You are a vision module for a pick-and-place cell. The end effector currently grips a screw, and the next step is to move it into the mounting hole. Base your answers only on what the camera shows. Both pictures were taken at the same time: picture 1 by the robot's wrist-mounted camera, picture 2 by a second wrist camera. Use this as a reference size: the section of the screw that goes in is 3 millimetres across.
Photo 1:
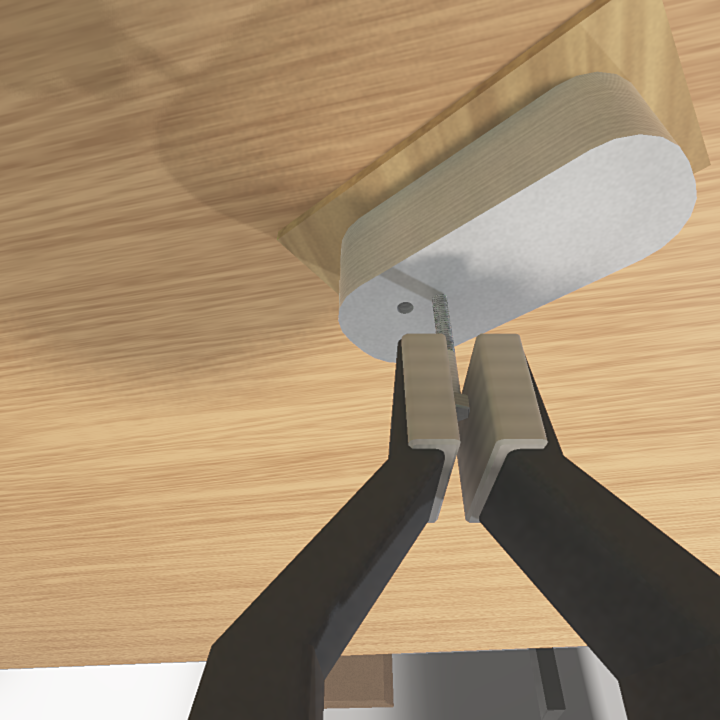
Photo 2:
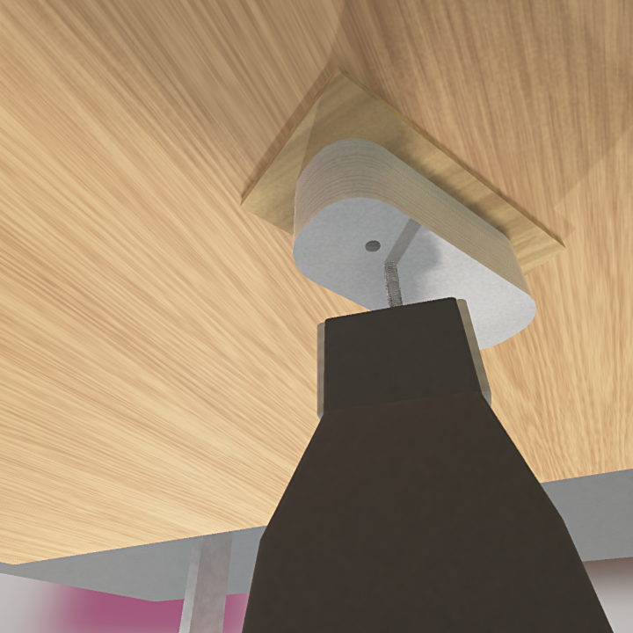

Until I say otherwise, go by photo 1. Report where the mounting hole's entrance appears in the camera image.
(405, 307)
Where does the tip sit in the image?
(439, 299)
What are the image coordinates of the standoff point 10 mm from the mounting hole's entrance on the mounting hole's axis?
(408, 347)
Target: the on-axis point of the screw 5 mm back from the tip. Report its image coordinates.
(442, 317)
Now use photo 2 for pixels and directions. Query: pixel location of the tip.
(389, 265)
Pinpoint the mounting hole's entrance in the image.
(372, 246)
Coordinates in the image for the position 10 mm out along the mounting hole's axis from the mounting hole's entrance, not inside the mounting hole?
(376, 280)
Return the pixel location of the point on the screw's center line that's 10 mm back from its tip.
(394, 299)
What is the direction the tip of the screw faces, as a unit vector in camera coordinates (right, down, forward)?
[0.00, -0.77, 0.64]
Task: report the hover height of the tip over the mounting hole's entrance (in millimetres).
0.2
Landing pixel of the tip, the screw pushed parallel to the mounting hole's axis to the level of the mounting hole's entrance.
(389, 265)
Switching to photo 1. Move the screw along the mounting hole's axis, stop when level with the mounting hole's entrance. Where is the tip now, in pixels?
(439, 298)
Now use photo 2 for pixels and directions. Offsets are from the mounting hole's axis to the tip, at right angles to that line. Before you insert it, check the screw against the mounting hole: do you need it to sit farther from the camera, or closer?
Closer
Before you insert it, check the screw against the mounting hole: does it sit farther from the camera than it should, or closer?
Farther
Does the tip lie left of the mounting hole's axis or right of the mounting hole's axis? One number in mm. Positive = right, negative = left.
+3.0
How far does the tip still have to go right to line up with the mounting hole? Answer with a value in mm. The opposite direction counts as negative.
-3.0
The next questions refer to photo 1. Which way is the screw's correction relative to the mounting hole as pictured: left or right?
Left
